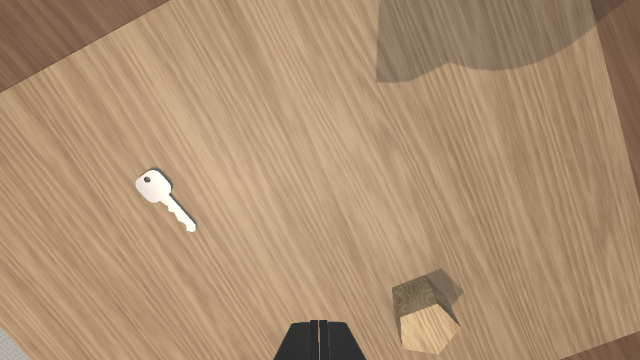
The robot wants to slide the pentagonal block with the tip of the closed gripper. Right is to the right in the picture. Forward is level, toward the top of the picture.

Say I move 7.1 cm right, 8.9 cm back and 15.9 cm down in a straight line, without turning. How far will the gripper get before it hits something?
About 17.2 cm
